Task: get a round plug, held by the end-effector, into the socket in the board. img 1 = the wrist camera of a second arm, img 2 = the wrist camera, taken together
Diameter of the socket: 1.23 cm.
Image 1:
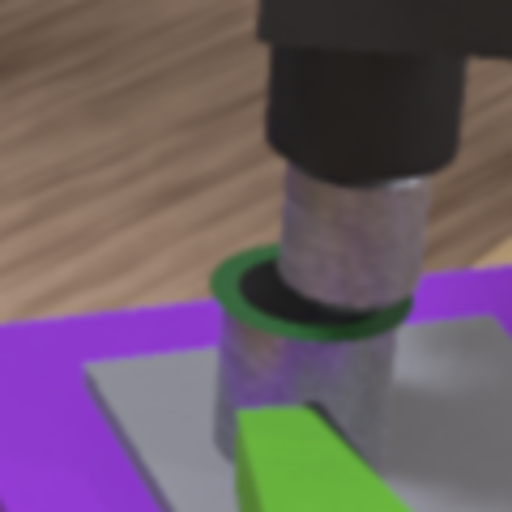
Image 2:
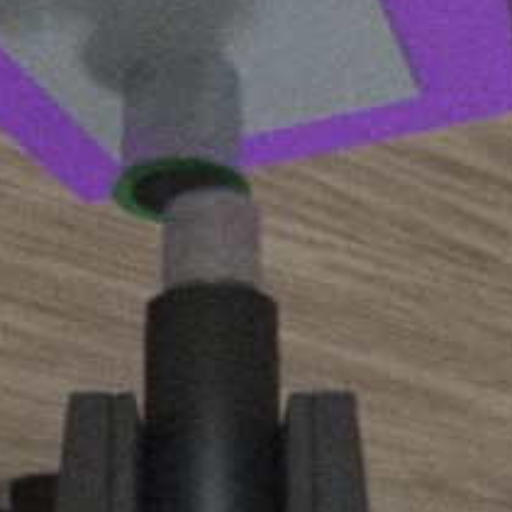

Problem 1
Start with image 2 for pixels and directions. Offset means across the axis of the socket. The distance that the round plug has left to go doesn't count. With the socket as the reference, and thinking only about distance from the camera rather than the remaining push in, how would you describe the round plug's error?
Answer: Closer to the camera than the target
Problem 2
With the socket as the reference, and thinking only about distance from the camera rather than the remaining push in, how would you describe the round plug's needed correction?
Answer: Further from the camera
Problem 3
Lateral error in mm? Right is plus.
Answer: 3.6 mm
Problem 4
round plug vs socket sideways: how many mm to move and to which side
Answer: 3.6 mm, left
